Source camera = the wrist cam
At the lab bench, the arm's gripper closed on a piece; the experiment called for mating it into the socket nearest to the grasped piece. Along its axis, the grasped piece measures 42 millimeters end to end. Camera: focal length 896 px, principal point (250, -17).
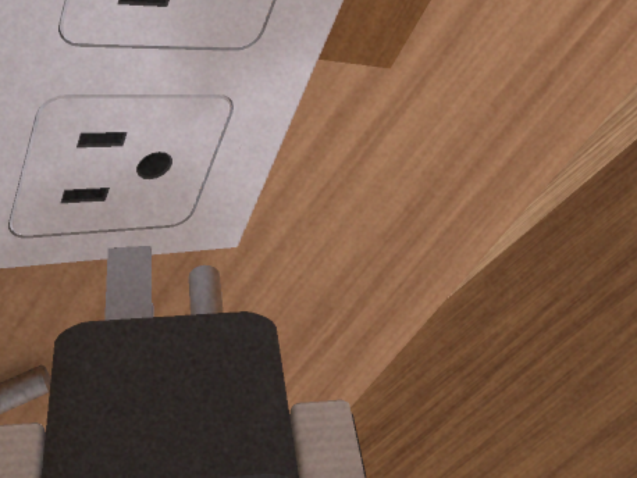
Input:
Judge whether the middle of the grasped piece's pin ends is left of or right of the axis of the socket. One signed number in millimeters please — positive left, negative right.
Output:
-0.5
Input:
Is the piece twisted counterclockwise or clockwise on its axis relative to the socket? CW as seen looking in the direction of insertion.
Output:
counterclockwise
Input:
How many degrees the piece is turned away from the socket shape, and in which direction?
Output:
16° counterclockwise
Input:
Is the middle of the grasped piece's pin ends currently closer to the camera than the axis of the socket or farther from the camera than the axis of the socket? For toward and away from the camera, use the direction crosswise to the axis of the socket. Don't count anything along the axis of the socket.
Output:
farther
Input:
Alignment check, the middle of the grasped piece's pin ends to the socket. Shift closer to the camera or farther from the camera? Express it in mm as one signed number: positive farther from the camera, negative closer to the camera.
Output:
-0.9
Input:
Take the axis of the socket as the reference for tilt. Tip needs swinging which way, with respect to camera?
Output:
Toward the camera.
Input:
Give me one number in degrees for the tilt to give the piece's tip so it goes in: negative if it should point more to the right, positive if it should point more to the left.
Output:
+15°
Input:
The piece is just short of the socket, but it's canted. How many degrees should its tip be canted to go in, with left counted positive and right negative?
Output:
+15°
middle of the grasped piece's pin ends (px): (165, 275)
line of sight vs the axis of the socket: 48°
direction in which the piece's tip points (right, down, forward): [-0.10, -0.52, 0.85]
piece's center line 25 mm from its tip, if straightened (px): (221, 427)
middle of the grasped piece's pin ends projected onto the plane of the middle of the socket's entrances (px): (126, 169)
